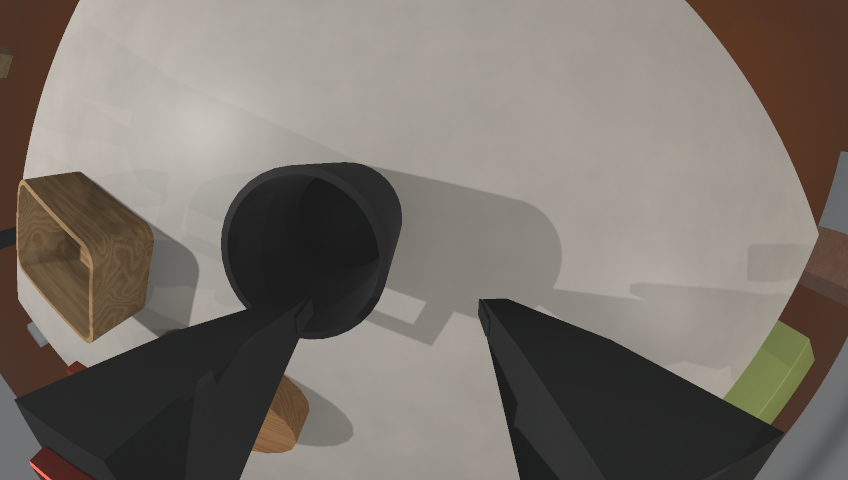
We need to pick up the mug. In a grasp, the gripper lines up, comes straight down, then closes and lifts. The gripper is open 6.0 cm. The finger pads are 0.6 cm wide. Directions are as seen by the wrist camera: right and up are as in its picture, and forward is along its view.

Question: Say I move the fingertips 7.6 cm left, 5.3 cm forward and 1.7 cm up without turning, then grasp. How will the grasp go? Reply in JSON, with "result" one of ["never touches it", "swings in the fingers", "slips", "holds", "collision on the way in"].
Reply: {"result": "holds"}

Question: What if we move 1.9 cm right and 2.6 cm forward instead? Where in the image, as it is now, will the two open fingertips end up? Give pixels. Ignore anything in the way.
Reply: (373, 295) and (511, 294)

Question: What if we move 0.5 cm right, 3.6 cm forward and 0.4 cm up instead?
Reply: (348, 282) and (477, 282)
